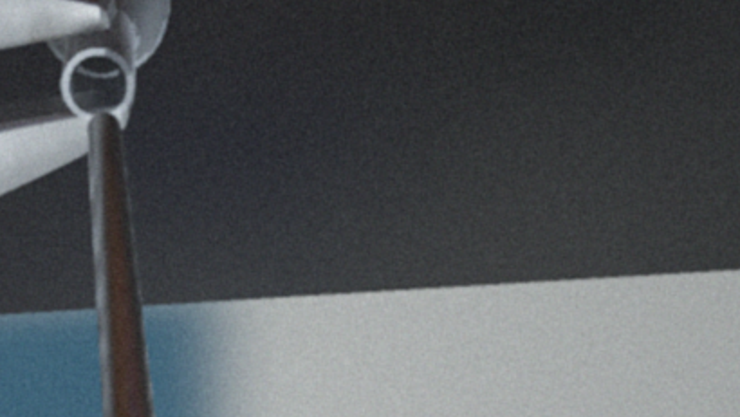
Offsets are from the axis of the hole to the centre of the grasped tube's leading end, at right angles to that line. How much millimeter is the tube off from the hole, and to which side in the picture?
2.0 mm to the right

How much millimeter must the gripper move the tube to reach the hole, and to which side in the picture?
2.0 mm to the left

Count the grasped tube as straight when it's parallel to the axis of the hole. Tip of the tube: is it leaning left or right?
Left.

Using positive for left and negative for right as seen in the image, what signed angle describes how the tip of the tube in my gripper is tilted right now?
3°
